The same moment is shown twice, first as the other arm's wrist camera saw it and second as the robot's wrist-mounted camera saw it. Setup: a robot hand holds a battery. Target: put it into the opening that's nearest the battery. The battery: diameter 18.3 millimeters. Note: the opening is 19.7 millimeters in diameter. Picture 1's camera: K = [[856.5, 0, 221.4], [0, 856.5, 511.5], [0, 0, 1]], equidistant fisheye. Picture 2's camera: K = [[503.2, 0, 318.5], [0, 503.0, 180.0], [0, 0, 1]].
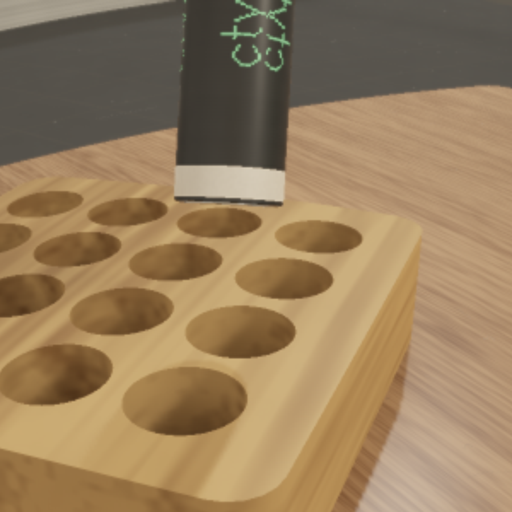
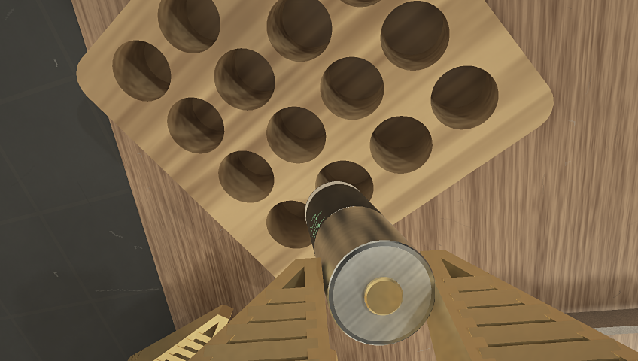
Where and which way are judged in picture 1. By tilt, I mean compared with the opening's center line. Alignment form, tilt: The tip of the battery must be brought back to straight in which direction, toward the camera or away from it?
The tip must be brought back 21° away from the camera.
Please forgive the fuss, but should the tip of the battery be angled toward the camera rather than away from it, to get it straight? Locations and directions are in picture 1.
No
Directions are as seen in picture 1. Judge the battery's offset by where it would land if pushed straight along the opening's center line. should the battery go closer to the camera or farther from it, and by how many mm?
closer to the camera, 2.8 mm
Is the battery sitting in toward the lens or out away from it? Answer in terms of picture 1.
out
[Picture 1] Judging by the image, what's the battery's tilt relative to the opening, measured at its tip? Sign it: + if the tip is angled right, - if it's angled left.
-4°
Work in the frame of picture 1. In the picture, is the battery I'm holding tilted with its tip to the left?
Yes
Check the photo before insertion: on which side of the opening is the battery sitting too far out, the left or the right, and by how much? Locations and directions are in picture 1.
The left, 1.8 mm
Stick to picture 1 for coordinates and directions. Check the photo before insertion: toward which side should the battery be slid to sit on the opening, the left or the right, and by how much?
The right, 1.8 mm
